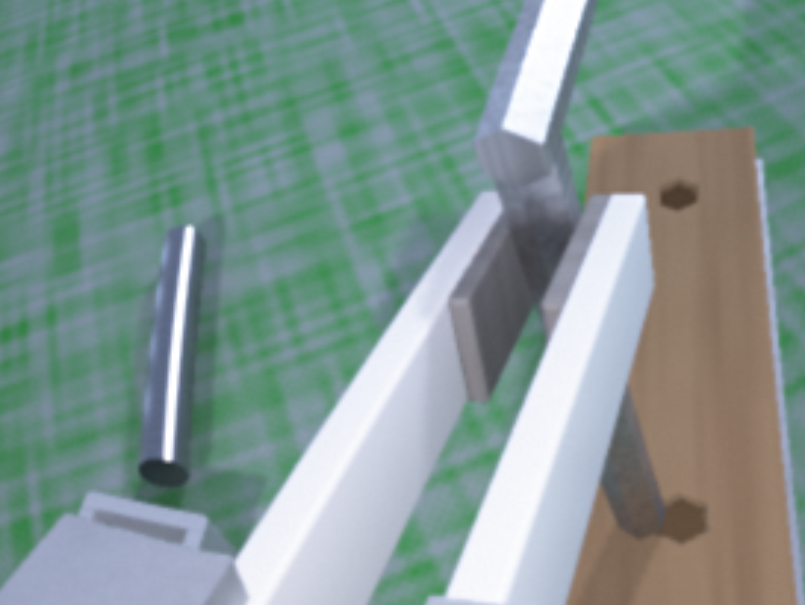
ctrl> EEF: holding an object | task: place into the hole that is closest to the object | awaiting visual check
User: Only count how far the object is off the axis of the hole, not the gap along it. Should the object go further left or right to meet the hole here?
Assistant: right

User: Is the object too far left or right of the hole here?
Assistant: left

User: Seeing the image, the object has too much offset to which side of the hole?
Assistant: The left
